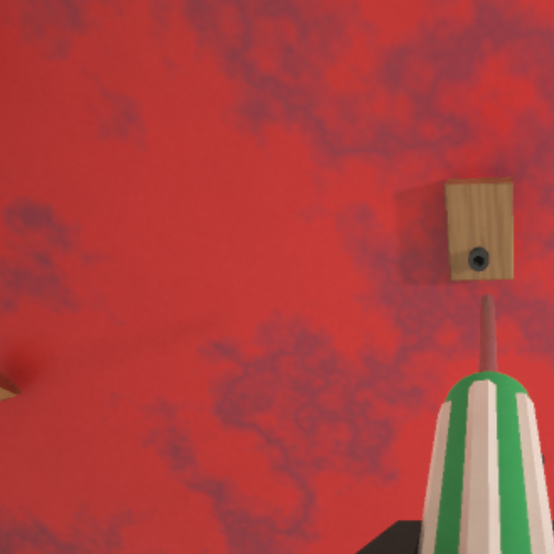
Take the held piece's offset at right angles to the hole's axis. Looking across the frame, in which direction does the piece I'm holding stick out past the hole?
To the right.
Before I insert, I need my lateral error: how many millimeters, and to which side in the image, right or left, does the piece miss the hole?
5.0 mm, right
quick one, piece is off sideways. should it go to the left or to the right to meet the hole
to the left
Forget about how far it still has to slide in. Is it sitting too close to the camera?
Yes
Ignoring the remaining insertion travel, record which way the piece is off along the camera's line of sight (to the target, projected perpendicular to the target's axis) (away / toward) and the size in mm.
Toward, 3.1 mm
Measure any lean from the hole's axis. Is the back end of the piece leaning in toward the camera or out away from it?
toward
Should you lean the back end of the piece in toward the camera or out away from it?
away
